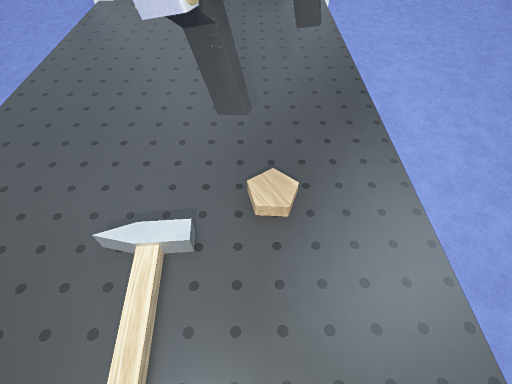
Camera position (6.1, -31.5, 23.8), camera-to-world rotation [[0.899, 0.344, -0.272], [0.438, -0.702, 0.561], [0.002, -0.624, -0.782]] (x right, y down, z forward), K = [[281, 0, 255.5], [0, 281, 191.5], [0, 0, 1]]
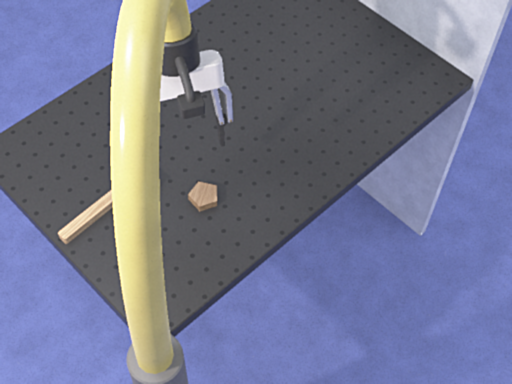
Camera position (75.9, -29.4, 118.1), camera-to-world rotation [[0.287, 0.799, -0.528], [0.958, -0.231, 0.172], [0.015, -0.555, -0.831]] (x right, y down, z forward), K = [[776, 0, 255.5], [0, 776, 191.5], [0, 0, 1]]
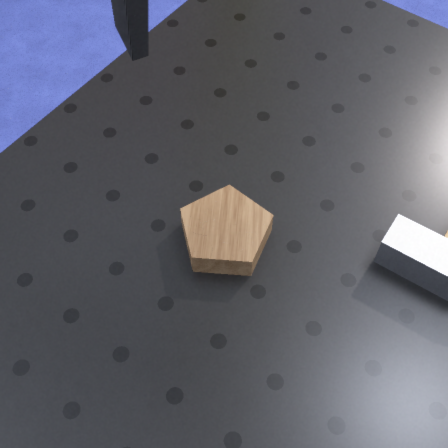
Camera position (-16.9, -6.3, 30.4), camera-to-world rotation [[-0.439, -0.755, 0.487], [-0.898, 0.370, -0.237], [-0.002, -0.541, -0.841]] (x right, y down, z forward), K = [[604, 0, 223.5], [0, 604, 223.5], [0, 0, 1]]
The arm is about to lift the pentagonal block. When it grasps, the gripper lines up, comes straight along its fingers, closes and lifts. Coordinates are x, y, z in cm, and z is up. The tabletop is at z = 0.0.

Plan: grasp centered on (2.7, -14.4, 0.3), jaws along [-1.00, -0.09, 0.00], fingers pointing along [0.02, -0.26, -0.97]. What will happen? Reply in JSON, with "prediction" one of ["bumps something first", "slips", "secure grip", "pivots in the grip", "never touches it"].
{"prediction": "bumps something first"}
